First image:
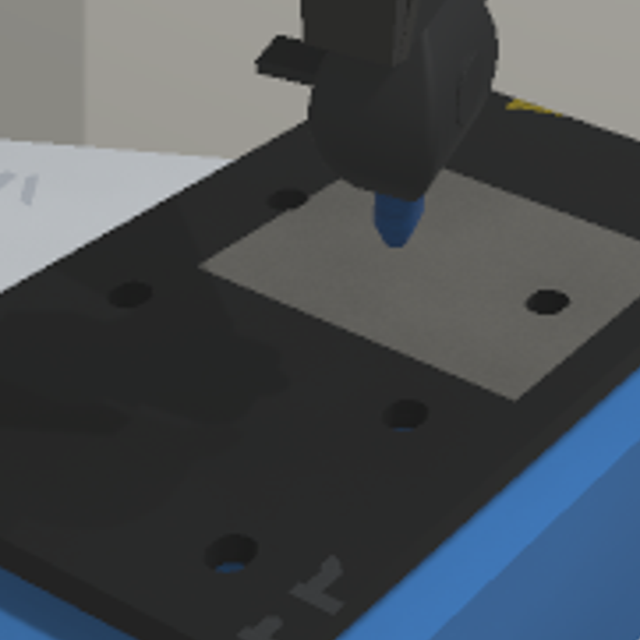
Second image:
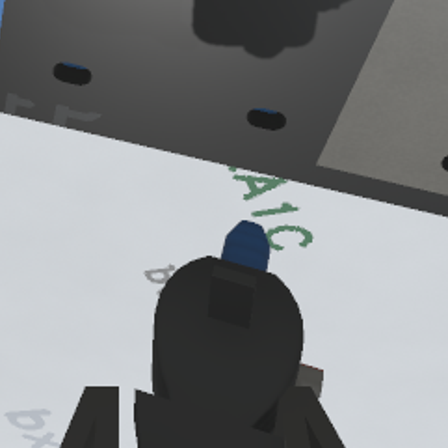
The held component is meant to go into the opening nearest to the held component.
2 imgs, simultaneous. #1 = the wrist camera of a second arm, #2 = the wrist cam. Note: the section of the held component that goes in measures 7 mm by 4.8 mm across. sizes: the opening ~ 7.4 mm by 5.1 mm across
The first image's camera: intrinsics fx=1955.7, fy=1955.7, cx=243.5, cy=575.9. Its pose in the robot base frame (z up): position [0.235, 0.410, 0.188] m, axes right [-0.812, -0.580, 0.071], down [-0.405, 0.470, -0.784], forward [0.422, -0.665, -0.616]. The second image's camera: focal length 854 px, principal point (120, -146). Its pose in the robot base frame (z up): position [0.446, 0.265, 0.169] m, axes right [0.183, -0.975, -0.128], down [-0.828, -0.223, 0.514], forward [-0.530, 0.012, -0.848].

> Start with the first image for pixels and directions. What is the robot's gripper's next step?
Swing the held component's rear end 4 deg to the right and 10 deg further from the camera, pivoting on its tip. Turn it 11 deg clockwise, as seen from its rear end. Shift the held component 3.8 mm to the right and 2.0 mm further from the camera. Then guide it straight in.
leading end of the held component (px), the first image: (397, 237)
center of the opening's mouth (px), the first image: (405, 414)
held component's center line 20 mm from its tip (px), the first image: (404, 85)
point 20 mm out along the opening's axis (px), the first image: (426, 270)
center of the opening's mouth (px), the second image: (266, 119)
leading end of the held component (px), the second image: (251, 227)
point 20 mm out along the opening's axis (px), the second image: (268, 214)
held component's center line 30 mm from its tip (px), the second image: (209, 424)
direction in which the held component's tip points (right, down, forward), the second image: [0.30, -0.48, 0.82]
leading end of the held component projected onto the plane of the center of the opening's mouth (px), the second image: (251, 106)
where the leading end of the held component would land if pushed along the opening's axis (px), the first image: (373, 419)
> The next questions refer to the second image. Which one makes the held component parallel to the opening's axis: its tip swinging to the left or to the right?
left
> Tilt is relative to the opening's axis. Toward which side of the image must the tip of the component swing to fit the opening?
Left
